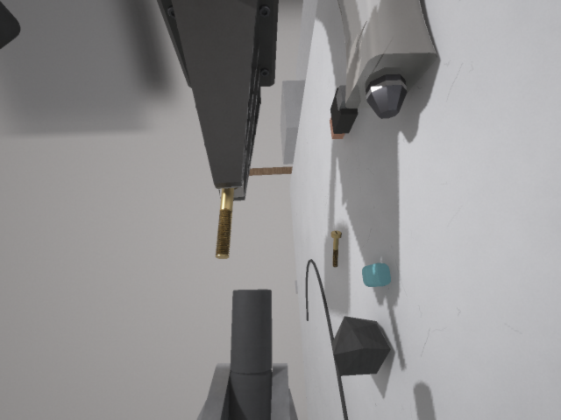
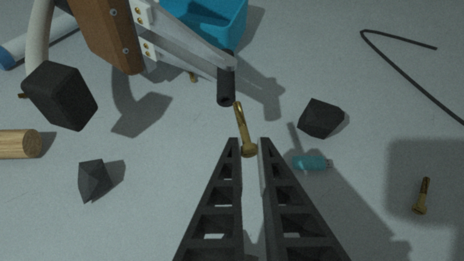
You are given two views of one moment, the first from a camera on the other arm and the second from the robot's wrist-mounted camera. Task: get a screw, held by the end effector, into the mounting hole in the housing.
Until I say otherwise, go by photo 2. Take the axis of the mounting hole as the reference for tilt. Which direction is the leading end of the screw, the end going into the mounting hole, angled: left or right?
left

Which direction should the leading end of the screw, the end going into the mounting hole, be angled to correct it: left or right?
right

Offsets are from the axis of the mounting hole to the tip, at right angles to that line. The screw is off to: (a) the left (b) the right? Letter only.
b

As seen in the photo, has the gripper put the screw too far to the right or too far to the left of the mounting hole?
It has put it too far to the right.

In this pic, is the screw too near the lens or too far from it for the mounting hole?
Too near

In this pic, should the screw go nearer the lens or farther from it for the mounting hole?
Farther
